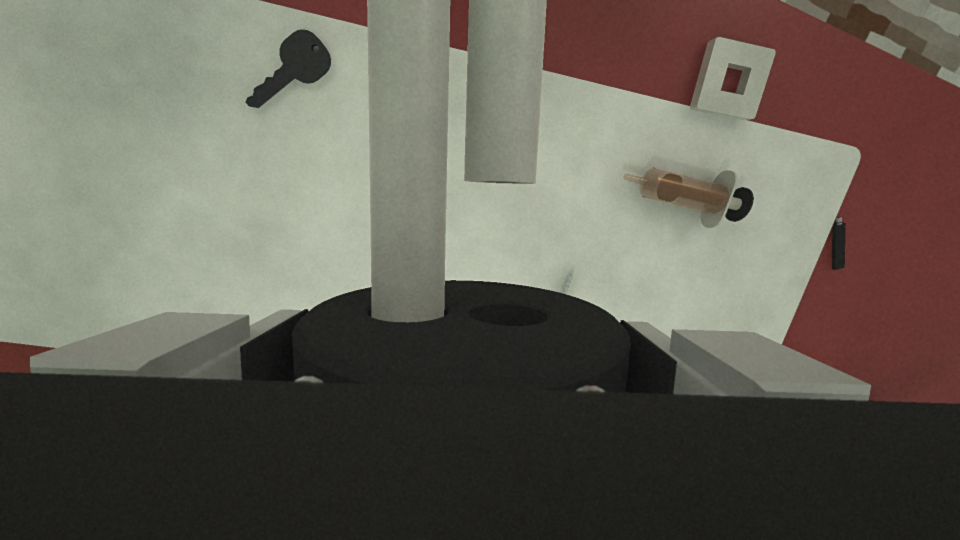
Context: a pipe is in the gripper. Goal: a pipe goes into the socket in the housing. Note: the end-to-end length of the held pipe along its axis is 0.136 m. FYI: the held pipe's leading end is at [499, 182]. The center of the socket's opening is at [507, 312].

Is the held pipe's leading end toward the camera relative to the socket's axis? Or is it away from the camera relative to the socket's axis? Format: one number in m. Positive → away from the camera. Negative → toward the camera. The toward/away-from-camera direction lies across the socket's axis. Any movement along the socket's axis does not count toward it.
0.0054

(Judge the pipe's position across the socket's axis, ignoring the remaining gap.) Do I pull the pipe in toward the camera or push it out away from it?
Pull it in toward the camera, 5.4 mm.

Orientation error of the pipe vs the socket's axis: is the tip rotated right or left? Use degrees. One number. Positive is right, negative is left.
0
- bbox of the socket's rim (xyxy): [468, 302, 547, 325]
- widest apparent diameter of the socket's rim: 79 px
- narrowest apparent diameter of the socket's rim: 22 px
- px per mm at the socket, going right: 4.0
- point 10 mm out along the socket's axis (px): [509, 273]

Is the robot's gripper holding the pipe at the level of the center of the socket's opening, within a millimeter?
no
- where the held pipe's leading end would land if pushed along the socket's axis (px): [494, 306]
